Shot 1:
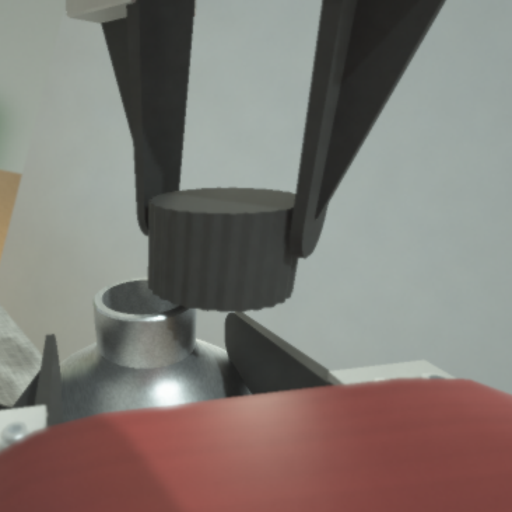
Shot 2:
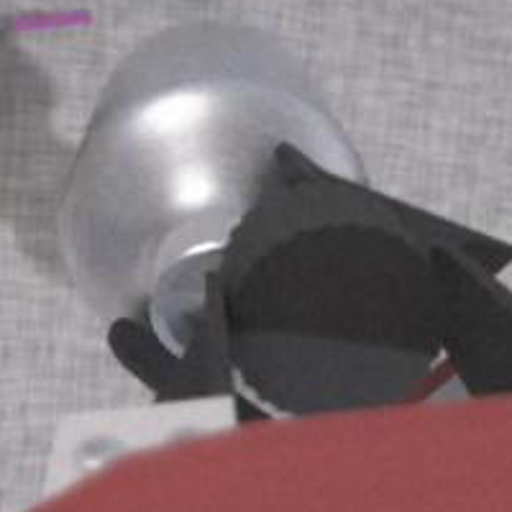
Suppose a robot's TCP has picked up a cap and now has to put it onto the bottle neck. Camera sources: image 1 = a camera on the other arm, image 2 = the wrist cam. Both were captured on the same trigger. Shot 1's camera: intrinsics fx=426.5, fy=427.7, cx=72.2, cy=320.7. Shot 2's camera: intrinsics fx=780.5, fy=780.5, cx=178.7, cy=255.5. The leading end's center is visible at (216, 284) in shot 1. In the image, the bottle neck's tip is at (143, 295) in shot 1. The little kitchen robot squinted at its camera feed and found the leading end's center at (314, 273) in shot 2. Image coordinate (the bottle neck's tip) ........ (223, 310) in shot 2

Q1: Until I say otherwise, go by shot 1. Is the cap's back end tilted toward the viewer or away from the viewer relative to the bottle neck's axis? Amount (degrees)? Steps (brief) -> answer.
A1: If it were straight, the cap would be seen about 67° from end-on
It's seen about 70° from end-on
Its back end leans 70 - 67 = 3° away from the viewer, so its leading end points toward the viewer
=> 3° away

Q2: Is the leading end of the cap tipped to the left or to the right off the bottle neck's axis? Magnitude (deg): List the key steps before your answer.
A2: Leading end at (216, 284)
20 mm back along its center line: (224, 201)
If it were straight, that would be at (220, 202)
The difference has a component of 4.7 px to the right
At about 4.67 px/mm, that's 4.7 / 4.67 = 1.0 mm
Its back end leans asin(1.0 / 20) = 3° that way, so its leading end points to the left
=> 3° left

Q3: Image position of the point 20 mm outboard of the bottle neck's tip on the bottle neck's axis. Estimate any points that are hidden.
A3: (140, 220)

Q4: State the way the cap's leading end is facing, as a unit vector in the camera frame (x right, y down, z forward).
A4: [0.06, 0.91, 0.42]

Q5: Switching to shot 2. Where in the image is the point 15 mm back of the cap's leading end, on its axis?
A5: (330, 311)

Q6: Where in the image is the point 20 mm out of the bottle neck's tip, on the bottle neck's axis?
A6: (228, 372)

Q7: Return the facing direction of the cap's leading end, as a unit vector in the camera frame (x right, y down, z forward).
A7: [-0.01, -0.38, 0.93]

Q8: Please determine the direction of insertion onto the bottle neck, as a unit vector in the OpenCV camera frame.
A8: [0.01, -0.44, 0.90]

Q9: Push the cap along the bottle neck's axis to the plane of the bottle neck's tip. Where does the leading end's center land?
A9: (311, 264)

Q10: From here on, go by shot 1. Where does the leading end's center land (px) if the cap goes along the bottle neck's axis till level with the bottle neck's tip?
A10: (216, 296)

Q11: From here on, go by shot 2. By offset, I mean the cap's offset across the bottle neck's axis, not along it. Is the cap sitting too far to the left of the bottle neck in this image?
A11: No
